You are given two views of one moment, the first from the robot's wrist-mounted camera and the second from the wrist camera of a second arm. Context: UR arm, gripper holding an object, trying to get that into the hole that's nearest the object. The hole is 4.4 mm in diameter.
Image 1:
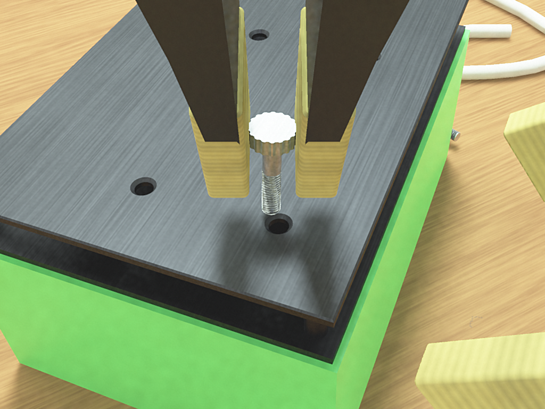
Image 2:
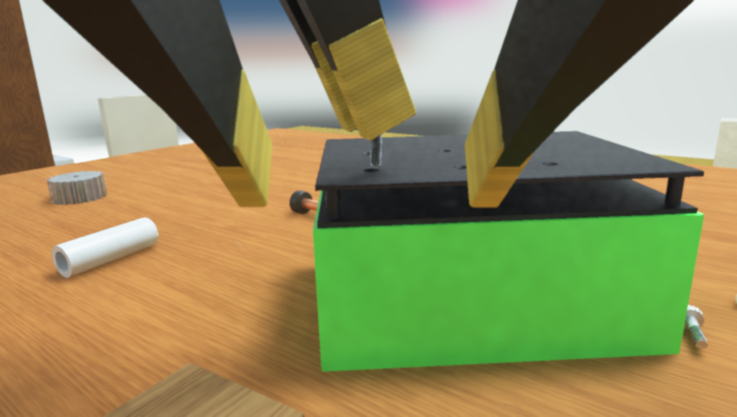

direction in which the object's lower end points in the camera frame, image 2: [-0.02, 0.94, 0.33]
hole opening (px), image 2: [371, 170]
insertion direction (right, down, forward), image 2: [0.03, 0.96, 0.29]
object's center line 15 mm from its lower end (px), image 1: [272, 155]
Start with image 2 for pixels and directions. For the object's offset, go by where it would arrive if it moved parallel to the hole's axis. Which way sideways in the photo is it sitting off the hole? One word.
right
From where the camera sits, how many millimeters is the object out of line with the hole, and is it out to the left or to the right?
2 mm, to the right
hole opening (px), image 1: [278, 223]
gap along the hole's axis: 2 mm
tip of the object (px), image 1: [271, 209]
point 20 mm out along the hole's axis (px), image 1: [274, 152]
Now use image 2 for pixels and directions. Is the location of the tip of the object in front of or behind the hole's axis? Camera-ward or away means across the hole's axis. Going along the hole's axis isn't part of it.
behind
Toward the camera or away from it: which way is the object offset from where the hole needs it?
Away
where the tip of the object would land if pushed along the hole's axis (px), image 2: [375, 168]
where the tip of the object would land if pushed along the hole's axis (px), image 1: [271, 214]
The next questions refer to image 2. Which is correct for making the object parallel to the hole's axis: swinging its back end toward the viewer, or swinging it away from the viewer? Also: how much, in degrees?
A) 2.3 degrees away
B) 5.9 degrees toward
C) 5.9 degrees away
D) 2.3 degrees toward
A
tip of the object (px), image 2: [375, 164]
